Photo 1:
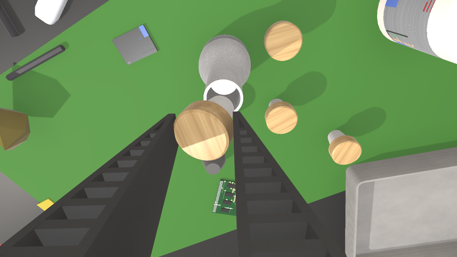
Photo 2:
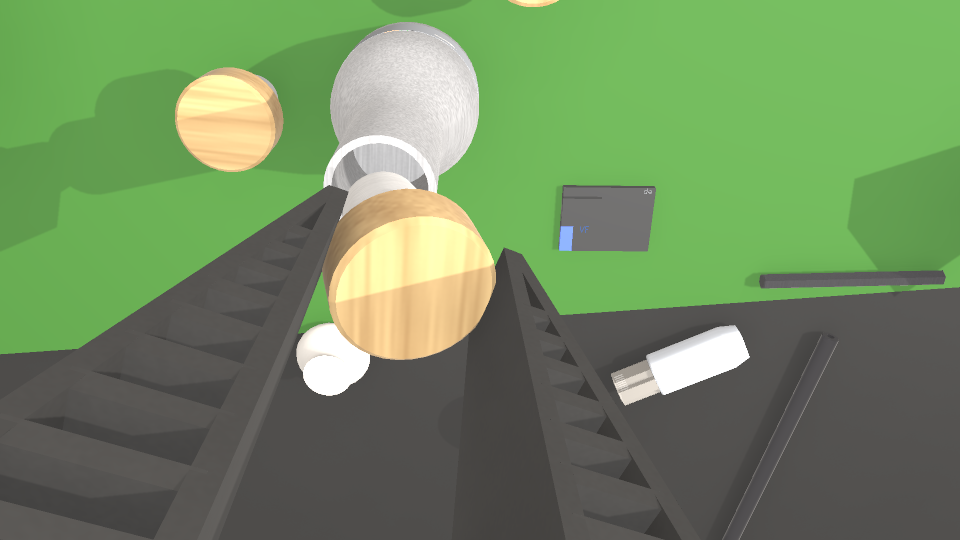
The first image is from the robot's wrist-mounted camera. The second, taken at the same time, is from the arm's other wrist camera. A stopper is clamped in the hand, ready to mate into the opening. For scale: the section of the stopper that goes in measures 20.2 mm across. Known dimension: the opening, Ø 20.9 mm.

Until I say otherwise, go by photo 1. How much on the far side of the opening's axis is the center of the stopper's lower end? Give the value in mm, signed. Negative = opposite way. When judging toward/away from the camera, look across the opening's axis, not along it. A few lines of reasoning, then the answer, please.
Photo 1: tip at [221, 107], opening at [223, 98]
Photo 2: tip at [381, 206], opening at [380, 190]
Let g be the gap along the axis, d the offset away from photo 1's camera, and s the offset to the right in photo 1
s ≈ -1.0 mm
In photo 1 it looks 5.3 mm out along the axis: 0.39 g + 0.92 d + 0.01 s = 5.3
In photo 2 it looks 3.1 mm out along the axis: 0.37 g - 0.92 d - 0.12 s = 3.1
Solving: g = 10.9 mm, d = 1.1 mm
Answer: 1.1

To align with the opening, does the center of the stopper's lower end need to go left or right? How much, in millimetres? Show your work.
Tip at [221, 107], opening at [223, 98]
Gap along the axis ≈ 10.9 mm
Pushed straight in, it lands at [221, 100]
Its miss has a component of 1.7 px left
Scale that way ≈ 1.64 px/mm
Offset = 1.7 / 1.64 = 1.0 mm
Answer: 1.0 mm right

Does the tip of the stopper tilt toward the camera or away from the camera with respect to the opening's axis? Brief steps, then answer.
Tip at [221, 107]
30 mm back along its center line: [201, 134]
If it were straight, that would be at [219, 134]
The difference has a component of 1.9 px away from the camera
At about 1.79 px/mm, that's 1.9 / 1.79 = 1.1 mm
Its rear end leans asin(1.1 / 30) = 2° that way, so its tip points toward the camera
Answer: toward

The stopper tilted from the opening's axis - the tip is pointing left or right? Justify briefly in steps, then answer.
Tip at [221, 107]
30 mm back along its center line: [201, 134]
If it were straight, that would be at [219, 134]
The difference has a component of 18.1 px left
At about 2.1 px/mm, that's 18.1 / 2.1 = 8.6 mm
Its rear end leans asin(8.6 / 30) = 17° that way, so its tip points right
Answer: right

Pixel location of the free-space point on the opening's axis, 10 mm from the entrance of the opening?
[223, 105]

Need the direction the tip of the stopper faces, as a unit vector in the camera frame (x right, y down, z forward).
[0.29, -0.50, 0.82]

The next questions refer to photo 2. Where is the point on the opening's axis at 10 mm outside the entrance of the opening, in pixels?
[374, 207]

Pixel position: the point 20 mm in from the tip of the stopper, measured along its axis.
[400, 256]

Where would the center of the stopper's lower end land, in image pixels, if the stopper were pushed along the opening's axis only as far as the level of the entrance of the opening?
[386, 187]

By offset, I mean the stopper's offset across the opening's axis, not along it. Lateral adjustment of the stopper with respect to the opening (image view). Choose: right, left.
Left

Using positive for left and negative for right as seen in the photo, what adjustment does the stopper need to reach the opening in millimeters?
+1.2 mm

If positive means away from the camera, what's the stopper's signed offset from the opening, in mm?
-1.0 mm

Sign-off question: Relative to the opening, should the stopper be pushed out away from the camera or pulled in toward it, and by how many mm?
Out away from the camera, 1.0 mm
